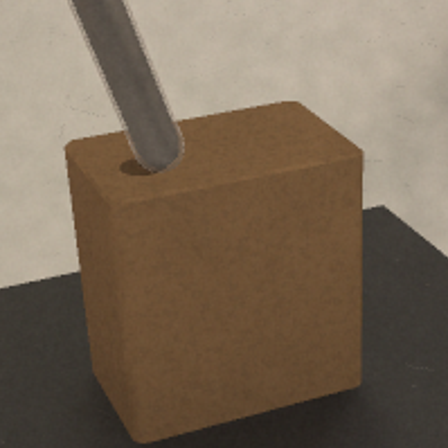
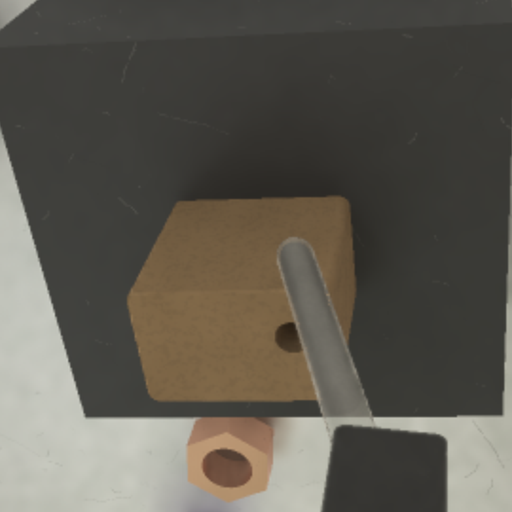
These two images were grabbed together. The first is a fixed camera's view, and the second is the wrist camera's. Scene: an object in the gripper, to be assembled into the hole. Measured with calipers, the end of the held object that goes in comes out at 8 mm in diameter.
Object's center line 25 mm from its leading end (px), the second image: (313, 311)
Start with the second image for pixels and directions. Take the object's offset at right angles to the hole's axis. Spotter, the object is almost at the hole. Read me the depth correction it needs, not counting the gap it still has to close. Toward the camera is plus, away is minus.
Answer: -30 mm
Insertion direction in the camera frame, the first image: [0.03, 0.85, 0.53]
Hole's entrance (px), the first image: (143, 166)
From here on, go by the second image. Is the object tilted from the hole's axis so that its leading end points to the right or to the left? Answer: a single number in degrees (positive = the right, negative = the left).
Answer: -17
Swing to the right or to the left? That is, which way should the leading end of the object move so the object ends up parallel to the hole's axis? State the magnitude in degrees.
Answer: 17° right
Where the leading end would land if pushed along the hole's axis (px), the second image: (299, 221)
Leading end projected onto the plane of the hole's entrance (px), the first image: (173, 237)
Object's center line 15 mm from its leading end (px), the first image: (131, 82)
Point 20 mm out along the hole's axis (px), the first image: (133, 58)
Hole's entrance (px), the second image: (292, 337)
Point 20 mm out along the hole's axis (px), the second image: (280, 385)
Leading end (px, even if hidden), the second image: (292, 247)
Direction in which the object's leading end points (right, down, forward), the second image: [-0.20, -0.63, 0.75]
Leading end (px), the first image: (168, 168)
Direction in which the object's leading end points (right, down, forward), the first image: [0.32, 0.77, 0.55]
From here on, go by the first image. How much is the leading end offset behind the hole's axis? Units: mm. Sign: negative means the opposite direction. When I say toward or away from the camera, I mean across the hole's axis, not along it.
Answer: -31
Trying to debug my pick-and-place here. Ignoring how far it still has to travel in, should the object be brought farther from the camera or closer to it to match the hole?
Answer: Farther
